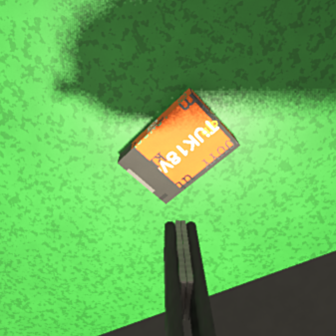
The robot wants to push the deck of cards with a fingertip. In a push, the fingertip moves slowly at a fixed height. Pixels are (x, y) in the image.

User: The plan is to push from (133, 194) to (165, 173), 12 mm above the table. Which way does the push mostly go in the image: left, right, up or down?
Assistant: right

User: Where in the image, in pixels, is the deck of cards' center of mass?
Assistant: (177, 150)

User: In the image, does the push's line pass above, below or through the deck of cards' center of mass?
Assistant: Below it

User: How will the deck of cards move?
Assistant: It slides, and turns counterclockwise by about 10° (seen from above).
